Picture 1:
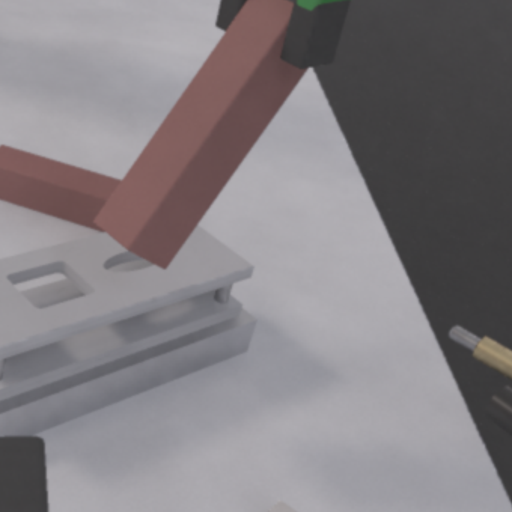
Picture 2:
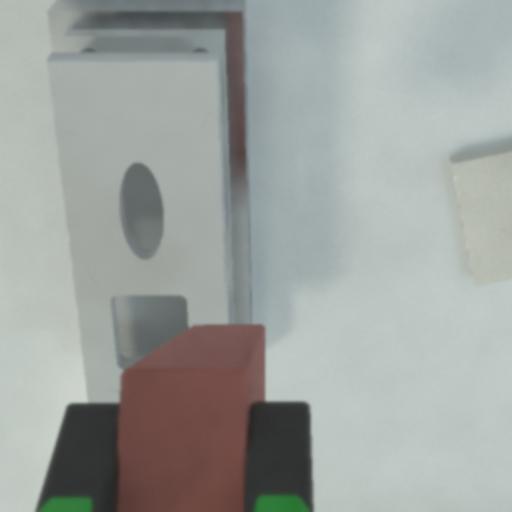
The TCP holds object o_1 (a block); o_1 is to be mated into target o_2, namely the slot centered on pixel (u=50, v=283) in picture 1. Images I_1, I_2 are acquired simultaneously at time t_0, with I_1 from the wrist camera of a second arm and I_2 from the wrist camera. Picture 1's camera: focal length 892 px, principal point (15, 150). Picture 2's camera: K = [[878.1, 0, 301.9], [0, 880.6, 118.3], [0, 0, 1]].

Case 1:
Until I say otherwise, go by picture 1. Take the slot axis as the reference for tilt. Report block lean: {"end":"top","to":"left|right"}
{"end":"top","to":"right"}
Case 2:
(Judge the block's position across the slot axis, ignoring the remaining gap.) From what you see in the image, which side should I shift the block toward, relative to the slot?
The left
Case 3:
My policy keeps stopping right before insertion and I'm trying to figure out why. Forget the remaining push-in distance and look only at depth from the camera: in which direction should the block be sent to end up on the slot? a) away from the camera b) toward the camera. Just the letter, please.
a
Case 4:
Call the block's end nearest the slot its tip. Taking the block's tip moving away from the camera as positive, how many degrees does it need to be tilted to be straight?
25°
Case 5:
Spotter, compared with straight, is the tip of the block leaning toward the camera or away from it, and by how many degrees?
Toward the camera, 25°
